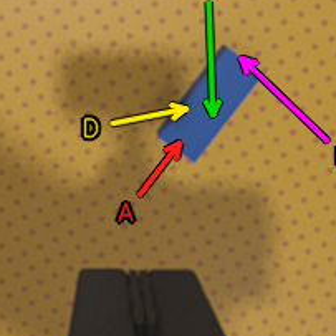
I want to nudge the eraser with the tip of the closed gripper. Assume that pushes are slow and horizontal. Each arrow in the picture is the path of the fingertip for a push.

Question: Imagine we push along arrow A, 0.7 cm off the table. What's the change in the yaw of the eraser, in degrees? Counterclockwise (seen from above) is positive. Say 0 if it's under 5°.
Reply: 0
